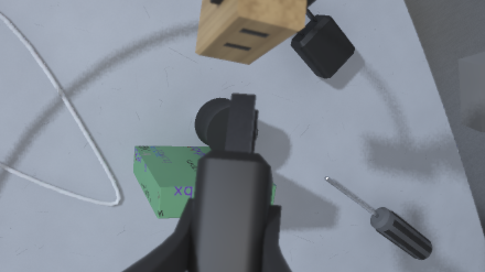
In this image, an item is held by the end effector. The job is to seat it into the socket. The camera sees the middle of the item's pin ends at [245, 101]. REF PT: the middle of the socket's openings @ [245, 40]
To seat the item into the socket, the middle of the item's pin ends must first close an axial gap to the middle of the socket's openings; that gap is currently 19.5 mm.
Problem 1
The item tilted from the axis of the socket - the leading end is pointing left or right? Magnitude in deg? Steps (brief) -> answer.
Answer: Leading end at [245, 101]
30 mm back along its center line: [234, 213]
If it were straight, that would be at [237, 213]
The difference has a component of 3.1 px left
At about 3.85 px/mm, that's 3.1 / 3.85 = 0.8 mm
Its back end leans asin(0.8 / 30) = 2° that way, so its leading end points right
Answer: right, 2 degrees
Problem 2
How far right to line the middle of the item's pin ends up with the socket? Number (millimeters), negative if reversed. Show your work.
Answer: Leading end at [245, 101], socket at [245, 40]
Gap along the axis ≈ 19.5 mm
Pushed straight in, it lands at [252, 34]
Its miss has a component of 5.9 px right
Scale that way ≈ 3.56 px/mm
Offset = 5.9 / 3.56 = 1.7 mm
Answer: -1.7
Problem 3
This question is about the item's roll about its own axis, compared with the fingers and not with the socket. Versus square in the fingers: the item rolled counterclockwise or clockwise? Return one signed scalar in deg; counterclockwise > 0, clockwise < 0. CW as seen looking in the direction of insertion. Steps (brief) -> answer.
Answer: Across its leading end, its midline runs from [234, 101] to [257, 102]
Square in the fingers, that would run from [234, 101] to [257, 102]
So it's rolled about 0°
Answer: 0
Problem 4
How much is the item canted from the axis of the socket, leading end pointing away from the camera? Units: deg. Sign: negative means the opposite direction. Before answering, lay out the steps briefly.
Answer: If it were straight, the item would be seen about 76° from end-on
It's seen about 72° from end-on
Its back end leans 76 - 72 = 4° closer to the camera, so its leading end points farther from the camera
Answer: 4
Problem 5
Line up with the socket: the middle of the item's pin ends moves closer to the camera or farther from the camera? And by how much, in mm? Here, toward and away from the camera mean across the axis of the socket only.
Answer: farther, 4.6 mm
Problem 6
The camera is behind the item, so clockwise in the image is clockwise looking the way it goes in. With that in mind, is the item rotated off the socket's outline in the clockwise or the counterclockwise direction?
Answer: It's rotated off in the counterclockwise direction.
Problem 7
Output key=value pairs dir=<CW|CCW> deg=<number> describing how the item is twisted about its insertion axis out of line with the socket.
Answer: dir=CCW deg=27
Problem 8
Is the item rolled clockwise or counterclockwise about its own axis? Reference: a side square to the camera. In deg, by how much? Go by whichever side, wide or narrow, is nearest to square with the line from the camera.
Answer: counterclockwise, 6 degrees
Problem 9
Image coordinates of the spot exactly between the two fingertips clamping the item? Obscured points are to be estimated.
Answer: [235, 214]
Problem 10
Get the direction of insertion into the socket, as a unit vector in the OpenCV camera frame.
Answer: [0.06, -1.00, 0.04]
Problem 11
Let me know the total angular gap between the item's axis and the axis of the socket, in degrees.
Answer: 4 degrees
